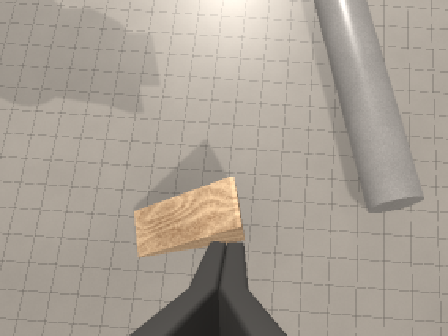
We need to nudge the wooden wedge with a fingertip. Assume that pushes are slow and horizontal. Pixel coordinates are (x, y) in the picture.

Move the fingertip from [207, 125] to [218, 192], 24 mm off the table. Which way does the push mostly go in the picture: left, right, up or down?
down

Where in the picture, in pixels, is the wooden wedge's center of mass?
[201, 218]

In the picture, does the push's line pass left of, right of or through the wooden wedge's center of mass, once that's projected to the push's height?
Right of it

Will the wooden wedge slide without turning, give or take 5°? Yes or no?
No
